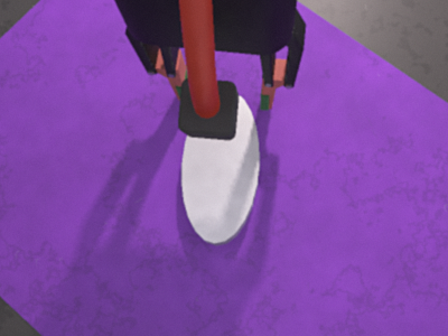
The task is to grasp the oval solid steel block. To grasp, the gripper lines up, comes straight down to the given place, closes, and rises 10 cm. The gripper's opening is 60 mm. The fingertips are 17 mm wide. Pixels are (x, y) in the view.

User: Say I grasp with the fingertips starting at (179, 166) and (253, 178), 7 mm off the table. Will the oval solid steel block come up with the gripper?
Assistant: No
